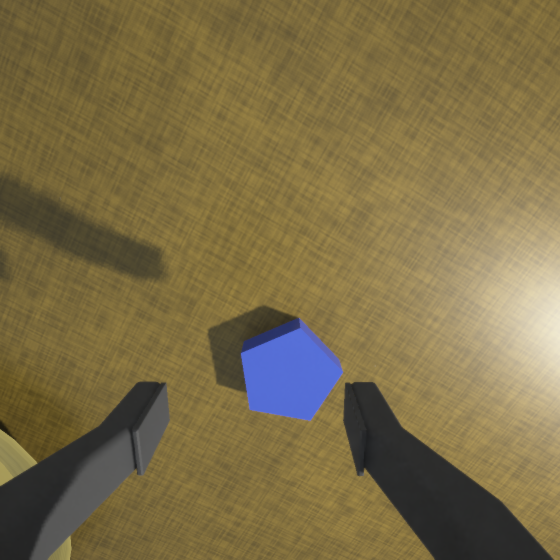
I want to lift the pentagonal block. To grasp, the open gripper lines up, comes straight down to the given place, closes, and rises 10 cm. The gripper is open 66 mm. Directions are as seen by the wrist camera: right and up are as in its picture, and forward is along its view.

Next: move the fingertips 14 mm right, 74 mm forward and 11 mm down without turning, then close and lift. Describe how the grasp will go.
It's held firmly, and lifts cleanly.

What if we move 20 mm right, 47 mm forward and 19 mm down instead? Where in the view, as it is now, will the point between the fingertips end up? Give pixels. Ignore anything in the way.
(302, 407)

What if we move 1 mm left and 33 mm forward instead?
(258, 377)

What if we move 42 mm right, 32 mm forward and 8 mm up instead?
(350, 360)

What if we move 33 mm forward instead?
(260, 377)

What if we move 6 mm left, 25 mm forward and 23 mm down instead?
(245, 433)

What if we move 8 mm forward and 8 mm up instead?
(256, 375)

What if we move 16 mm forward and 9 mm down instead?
(259, 410)

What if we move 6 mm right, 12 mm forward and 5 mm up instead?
(273, 380)
